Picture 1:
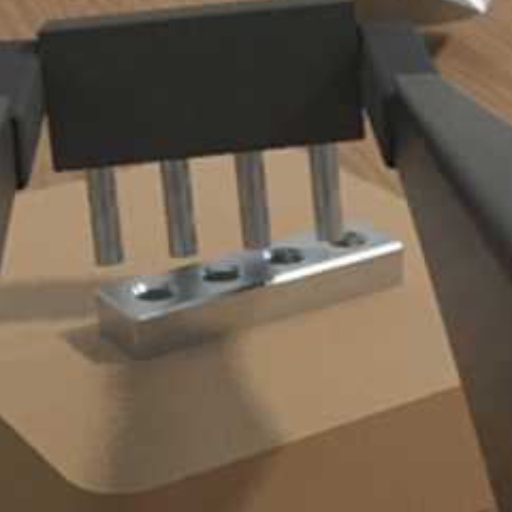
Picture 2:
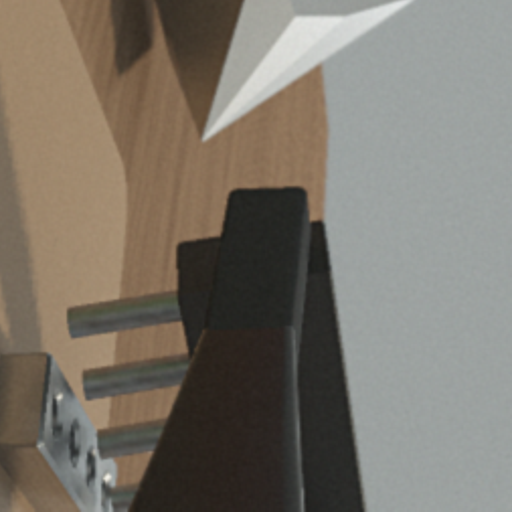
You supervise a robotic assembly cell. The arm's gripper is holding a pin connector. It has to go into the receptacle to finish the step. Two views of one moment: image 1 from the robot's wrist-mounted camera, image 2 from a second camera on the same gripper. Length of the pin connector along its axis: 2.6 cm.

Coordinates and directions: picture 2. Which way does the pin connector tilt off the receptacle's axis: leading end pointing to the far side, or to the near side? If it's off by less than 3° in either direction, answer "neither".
near side
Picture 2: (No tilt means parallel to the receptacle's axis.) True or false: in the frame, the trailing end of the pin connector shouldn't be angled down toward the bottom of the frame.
False
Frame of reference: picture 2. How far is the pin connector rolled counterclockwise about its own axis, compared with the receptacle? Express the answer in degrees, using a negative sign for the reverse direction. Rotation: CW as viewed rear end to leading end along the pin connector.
-29
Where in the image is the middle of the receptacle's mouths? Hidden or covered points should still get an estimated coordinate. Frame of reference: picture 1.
(253, 264)
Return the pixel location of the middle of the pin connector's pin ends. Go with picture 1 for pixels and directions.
(220, 250)
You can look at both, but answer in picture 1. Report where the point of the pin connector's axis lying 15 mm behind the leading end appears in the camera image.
(206, 114)
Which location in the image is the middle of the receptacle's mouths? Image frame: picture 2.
(83, 456)
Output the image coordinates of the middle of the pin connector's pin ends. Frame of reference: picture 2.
(92, 415)
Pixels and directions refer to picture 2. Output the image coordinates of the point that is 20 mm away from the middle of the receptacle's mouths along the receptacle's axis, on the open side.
(278, 447)
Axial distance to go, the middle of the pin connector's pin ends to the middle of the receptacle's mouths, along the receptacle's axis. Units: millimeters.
1.0 mm
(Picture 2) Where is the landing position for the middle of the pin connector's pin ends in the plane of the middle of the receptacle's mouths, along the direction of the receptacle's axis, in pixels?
(82, 415)
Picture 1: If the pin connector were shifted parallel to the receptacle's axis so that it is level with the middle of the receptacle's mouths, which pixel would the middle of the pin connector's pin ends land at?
(221, 258)
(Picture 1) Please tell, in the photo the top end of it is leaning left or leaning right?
left
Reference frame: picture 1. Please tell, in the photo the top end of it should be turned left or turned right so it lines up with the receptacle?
right
